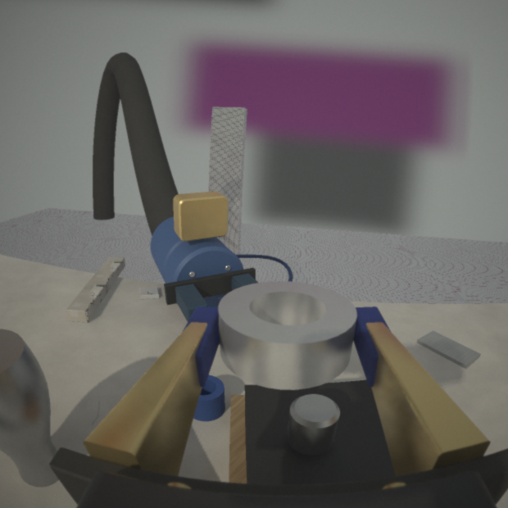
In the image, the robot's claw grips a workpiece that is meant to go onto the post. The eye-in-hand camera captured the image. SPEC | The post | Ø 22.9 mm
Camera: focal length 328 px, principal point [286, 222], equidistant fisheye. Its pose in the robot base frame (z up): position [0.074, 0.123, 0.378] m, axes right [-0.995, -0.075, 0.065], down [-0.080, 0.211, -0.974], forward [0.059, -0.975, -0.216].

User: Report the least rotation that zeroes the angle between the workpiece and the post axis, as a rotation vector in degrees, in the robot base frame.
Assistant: [-1, -1, 0]
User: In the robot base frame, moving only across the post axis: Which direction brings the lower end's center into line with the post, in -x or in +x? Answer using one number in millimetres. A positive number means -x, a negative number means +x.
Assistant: +15
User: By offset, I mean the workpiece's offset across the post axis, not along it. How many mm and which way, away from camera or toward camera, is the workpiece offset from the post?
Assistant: 7 mm toward the camera.
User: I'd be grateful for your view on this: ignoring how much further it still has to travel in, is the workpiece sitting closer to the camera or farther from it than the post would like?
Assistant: closer
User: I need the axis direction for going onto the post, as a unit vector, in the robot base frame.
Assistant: [0.00, 0.00, -1.00]
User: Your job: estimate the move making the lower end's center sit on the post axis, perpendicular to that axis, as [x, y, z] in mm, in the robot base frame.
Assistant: [-15.4, -6.5, 0.0]
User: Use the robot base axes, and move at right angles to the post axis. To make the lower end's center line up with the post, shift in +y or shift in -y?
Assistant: -y
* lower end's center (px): [285, 348]
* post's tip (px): [315, 407]
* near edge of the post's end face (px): [314, 422]
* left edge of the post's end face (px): [294, 405]
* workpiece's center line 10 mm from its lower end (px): [286, 326]
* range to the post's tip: 15.6 cm
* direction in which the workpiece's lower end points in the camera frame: [-0.05, 0.98, 0.20]
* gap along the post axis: 36 mm
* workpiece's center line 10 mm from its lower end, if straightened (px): [287, 326]
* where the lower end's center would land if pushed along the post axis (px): [280, 414]
